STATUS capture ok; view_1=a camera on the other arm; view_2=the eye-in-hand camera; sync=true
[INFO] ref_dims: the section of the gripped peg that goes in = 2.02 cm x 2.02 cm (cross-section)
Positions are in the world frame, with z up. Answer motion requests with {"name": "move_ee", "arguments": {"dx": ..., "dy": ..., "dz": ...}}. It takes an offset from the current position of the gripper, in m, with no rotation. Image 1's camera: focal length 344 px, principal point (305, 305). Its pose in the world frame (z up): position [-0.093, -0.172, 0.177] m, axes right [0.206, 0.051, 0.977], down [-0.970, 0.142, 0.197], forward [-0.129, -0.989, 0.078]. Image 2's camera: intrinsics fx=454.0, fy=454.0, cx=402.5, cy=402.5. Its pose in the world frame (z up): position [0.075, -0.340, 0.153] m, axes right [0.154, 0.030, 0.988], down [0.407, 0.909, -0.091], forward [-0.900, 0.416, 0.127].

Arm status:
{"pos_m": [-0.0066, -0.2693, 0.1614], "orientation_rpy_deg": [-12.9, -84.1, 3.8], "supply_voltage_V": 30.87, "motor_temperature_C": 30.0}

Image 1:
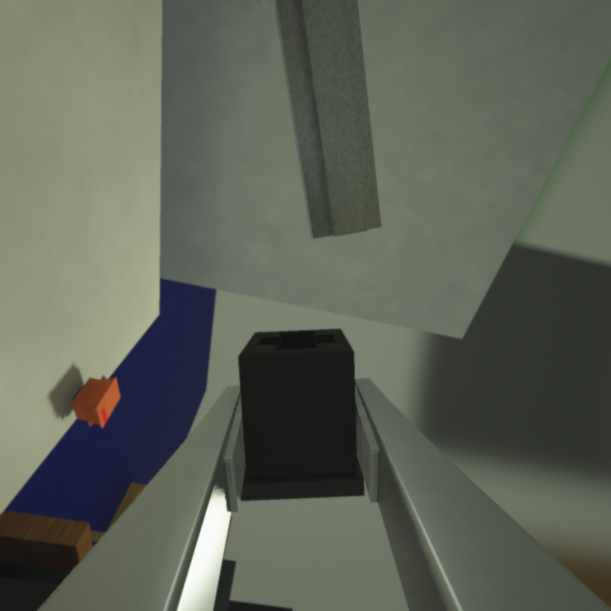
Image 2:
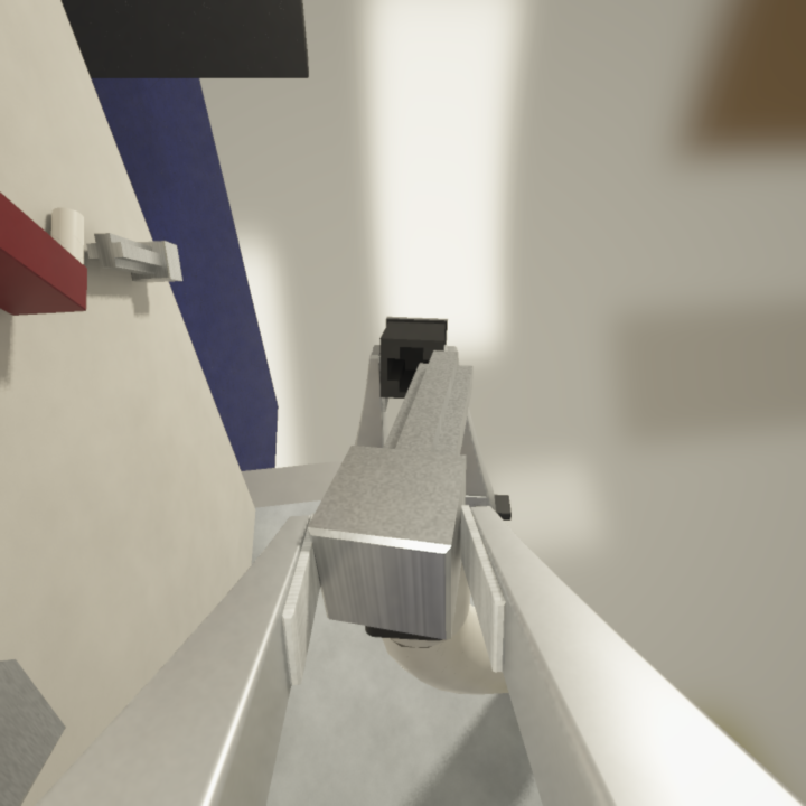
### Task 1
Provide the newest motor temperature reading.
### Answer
30.0 C

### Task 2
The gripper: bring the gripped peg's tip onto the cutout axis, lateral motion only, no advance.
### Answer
{"name": "move_ee", "arguments": {"dx": -0.0037, "dy": 0.0087, "dz": -0.0156}}
